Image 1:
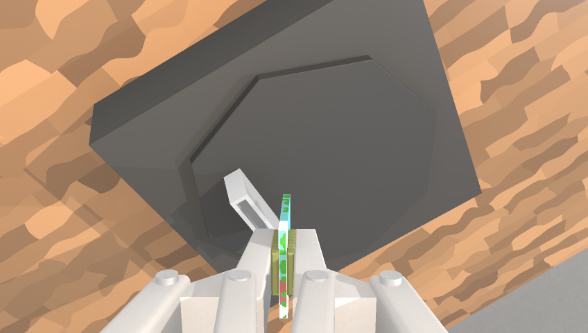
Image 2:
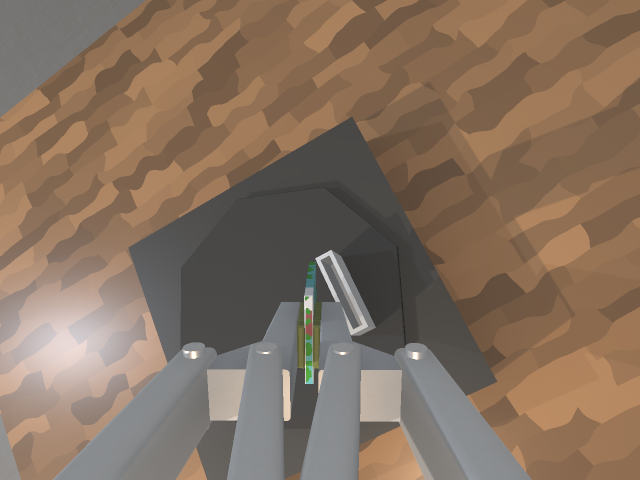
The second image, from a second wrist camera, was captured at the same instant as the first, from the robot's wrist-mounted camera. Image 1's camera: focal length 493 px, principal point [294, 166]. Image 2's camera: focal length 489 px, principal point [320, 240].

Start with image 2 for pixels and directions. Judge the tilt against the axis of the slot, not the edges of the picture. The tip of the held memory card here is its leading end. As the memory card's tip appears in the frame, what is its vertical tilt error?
Tip tilted up
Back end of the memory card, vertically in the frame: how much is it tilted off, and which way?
18°, down
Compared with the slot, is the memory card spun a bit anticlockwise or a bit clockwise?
clockwise
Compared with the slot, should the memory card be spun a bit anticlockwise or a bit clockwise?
anticlockwise
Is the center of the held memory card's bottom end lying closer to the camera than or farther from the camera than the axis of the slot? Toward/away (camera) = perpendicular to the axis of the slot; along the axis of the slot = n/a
Farther
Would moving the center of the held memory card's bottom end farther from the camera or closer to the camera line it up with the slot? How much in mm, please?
Closer, 6 mm
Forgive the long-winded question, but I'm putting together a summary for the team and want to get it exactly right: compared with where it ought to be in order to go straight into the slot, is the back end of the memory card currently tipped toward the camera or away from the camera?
Toward
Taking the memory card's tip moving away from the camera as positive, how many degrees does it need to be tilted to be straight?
-22°
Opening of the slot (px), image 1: [260, 225]
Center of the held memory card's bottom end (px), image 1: [286, 230]
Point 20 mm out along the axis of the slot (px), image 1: [273, 270]
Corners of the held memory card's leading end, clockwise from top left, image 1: [283, 194], [290, 194], [290, 266], [284, 266]
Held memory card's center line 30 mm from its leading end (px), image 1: [283, 271]
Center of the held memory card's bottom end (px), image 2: [312, 298]
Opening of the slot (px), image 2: [340, 291]
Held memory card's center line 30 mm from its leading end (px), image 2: [309, 337]
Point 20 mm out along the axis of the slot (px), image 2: [324, 285]
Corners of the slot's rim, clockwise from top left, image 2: [320, 260], [329, 255], [362, 324], [353, 329]
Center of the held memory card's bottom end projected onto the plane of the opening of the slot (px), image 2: [319, 300]
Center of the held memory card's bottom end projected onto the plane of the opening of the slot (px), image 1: [281, 215]
